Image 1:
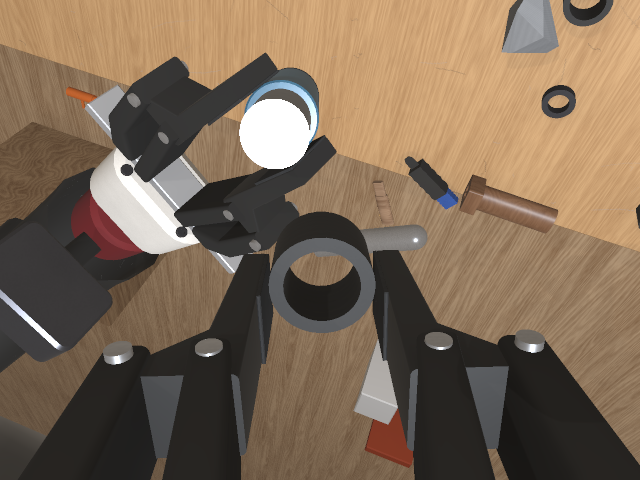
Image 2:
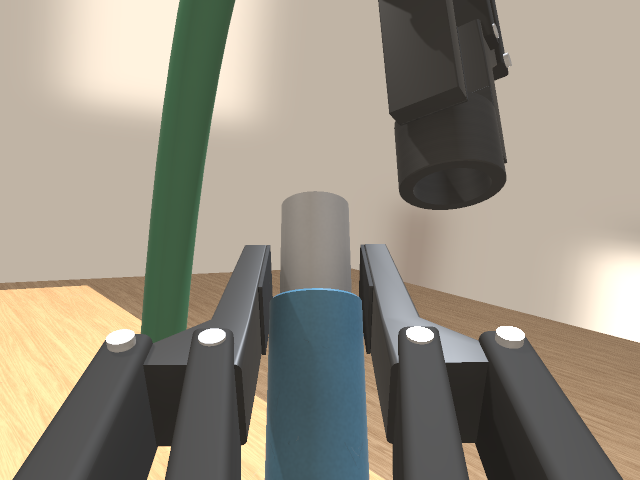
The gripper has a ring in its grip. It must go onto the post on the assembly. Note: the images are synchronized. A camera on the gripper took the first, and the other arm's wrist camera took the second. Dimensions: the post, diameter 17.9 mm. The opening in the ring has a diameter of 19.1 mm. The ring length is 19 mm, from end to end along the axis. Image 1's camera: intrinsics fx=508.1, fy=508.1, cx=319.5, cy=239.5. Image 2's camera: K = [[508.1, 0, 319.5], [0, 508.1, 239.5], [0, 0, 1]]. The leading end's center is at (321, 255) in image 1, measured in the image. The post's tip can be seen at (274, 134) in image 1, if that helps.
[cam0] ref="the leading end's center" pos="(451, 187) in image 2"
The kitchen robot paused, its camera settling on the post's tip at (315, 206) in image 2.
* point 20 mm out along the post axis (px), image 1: (267, 151)
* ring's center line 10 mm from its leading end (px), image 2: (447, 153)
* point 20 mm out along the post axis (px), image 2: (314, 143)
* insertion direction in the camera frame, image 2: [0.01, 0.92, -0.38]
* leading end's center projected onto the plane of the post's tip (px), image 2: (451, 188)
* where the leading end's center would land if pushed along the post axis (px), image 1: (321, 255)
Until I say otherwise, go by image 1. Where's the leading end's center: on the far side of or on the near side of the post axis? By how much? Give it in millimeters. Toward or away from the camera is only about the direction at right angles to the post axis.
31.7 mm to the far side
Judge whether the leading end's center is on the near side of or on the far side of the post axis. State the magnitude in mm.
31.7 mm to the far side
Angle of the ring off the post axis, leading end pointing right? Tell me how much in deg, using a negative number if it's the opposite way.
0
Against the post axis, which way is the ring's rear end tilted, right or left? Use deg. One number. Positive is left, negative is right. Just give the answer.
0
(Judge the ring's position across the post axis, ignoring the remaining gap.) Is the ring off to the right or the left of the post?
It's off to the right.
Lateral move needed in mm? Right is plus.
-16.1 mm
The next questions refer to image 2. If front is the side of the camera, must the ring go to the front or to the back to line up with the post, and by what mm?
To the back, 4.9 mm.
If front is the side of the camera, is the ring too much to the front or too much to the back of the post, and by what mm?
Too much to the front, 4.9 mm.
